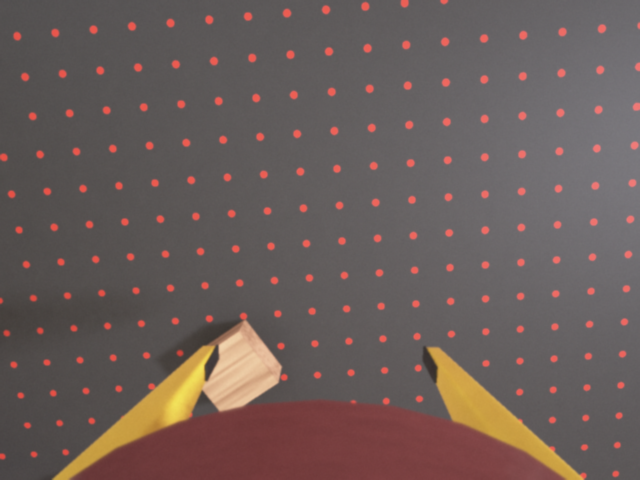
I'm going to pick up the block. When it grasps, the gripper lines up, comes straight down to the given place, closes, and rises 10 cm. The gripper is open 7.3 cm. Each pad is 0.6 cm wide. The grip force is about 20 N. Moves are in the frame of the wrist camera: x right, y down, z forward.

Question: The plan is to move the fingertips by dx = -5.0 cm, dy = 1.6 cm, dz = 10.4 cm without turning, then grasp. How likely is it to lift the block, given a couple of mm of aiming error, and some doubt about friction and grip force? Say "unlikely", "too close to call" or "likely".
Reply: unlikely

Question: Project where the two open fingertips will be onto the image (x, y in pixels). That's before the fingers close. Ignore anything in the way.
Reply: [179, 330] and [298, 331]

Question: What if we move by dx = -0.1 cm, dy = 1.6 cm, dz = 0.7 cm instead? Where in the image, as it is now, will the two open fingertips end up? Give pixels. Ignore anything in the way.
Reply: [222, 388] and [416, 390]

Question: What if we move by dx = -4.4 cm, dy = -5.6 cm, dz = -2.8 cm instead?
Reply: [41, 185] and [293, 187]
